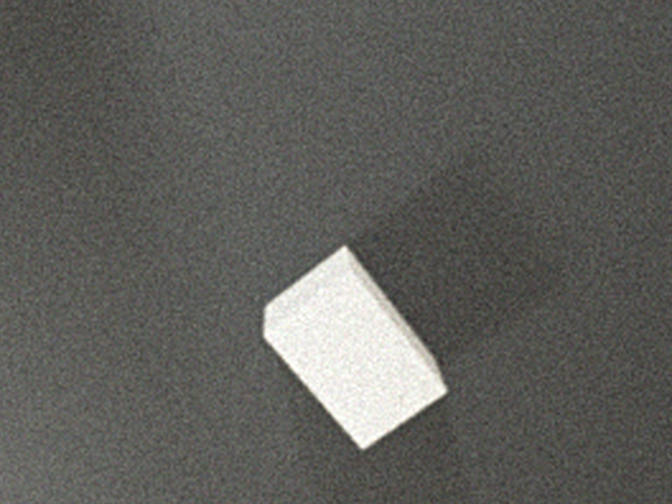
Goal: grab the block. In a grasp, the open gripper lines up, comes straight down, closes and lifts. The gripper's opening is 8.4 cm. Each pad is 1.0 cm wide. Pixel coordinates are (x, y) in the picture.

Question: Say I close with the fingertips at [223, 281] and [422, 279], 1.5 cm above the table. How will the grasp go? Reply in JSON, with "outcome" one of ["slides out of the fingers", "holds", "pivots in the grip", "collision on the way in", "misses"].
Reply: {"outcome": "slides out of the fingers"}
